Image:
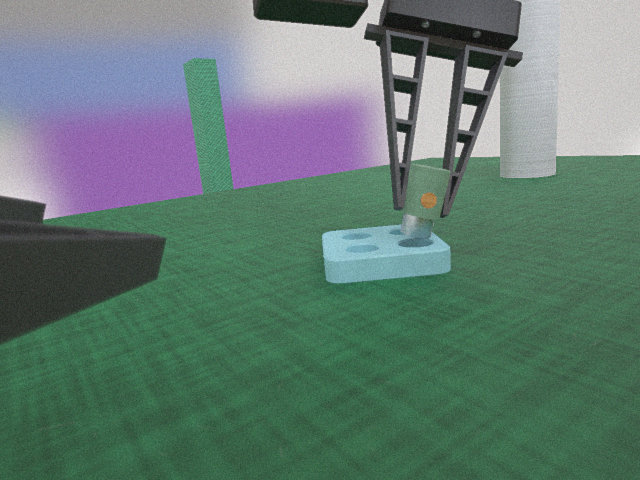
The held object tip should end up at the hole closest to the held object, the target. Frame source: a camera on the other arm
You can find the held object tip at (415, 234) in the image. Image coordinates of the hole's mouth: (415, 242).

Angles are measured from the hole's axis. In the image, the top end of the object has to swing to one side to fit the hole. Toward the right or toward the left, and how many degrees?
Toward the left, 15°
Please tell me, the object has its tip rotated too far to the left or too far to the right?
Too far to the left.
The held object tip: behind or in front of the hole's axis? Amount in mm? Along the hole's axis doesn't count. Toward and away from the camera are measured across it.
Unclear from this view: somewhere between 3.0 mm in front and 8.0 mm behind. A closer look or another angle would help.
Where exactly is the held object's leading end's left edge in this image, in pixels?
(400, 231)
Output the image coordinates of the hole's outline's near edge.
(415, 247)
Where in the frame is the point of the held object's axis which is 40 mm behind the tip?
(429, 174)
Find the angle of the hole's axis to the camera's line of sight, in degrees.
75°
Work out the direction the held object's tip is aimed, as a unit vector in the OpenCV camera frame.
[-0.17, 0.95, 0.25]
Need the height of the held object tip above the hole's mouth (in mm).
4.2 mm
